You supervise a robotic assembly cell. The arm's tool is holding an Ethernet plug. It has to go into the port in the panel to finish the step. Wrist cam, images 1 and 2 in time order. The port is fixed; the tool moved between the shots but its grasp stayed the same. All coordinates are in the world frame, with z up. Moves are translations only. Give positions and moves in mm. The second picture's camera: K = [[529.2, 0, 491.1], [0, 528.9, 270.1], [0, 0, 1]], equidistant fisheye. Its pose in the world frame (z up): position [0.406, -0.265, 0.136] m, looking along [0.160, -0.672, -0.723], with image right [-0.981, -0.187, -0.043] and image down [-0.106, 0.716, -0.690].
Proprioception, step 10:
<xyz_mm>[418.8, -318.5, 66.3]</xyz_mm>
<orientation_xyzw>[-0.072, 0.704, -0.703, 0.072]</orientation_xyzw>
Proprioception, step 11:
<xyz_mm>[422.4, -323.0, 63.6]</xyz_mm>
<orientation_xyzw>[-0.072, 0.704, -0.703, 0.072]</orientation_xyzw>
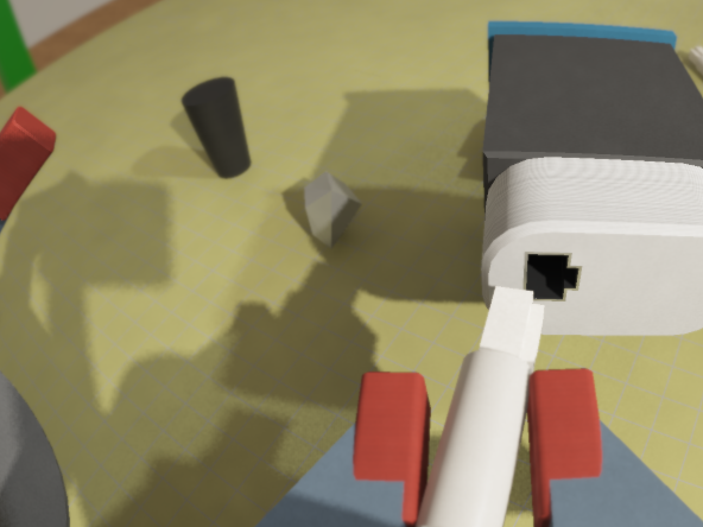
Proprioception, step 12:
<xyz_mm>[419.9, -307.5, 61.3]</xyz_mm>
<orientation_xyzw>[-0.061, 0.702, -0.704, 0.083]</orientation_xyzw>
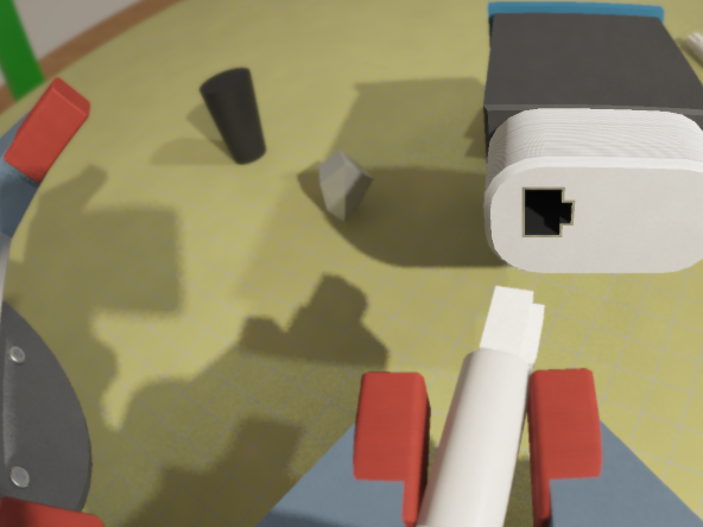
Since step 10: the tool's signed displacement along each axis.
[1.1, 11.0, -5.0]
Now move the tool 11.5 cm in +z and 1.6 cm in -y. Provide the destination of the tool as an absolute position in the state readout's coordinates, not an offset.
[419.9, -323.5, 176.3]
